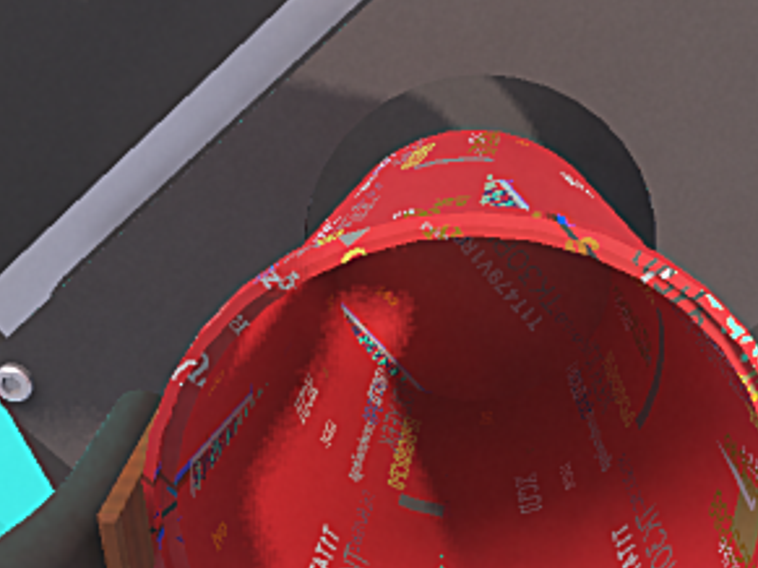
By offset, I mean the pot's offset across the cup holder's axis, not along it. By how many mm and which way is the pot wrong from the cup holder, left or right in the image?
1.1 mm left
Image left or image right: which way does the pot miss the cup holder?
Image left
